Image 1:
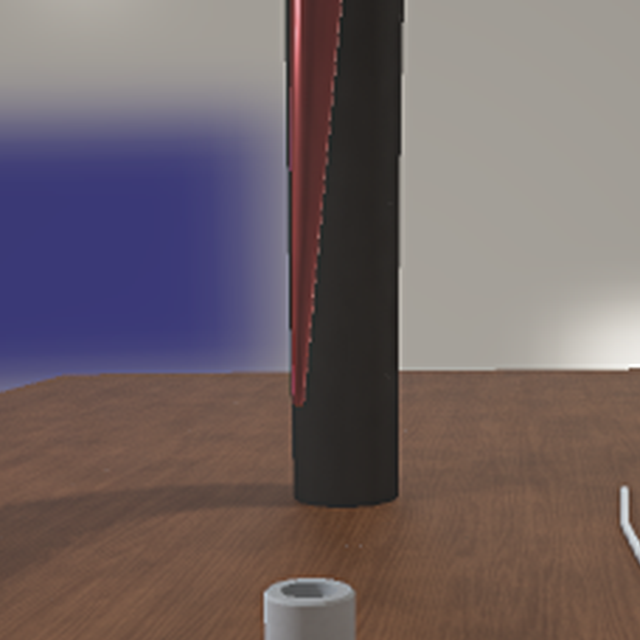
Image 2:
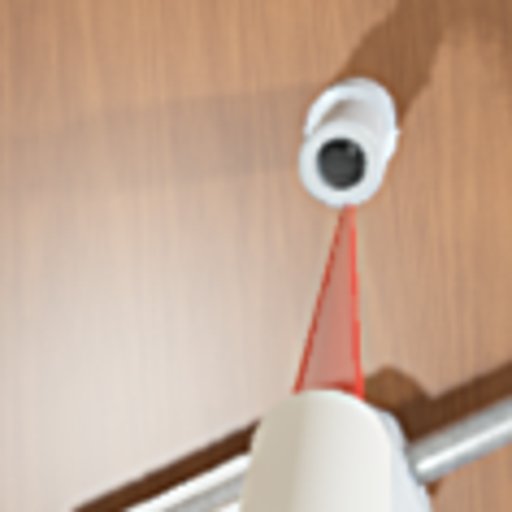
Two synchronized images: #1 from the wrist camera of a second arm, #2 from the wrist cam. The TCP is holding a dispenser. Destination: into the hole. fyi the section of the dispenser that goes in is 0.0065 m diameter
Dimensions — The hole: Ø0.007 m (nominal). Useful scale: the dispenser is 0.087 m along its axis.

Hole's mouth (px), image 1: [309, 589]
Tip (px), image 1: [298, 404]
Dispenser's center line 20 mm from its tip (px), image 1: [305, 236]
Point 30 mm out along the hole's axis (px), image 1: [303, 340]
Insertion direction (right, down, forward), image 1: [0.03, 0.98, 0.21]
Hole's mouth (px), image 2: [340, 163]
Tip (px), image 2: [348, 207]
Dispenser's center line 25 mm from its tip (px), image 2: [337, 301]
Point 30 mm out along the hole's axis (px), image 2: [331, 192]
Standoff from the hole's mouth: 22.2 mm
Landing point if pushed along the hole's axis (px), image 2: [352, 184]
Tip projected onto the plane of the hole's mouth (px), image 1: [302, 583]
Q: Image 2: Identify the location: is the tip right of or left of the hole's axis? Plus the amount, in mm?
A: 1.5 mm right
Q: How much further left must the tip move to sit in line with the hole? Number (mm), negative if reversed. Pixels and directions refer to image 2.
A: +1.5
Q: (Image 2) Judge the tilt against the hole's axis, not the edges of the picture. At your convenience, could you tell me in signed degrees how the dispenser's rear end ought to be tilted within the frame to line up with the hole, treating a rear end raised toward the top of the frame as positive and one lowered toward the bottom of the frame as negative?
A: +12°
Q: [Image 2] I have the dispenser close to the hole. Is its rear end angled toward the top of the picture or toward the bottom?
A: Bottom
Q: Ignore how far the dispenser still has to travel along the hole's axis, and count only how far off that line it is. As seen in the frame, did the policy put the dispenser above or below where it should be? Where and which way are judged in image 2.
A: Below
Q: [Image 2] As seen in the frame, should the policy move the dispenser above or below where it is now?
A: Above
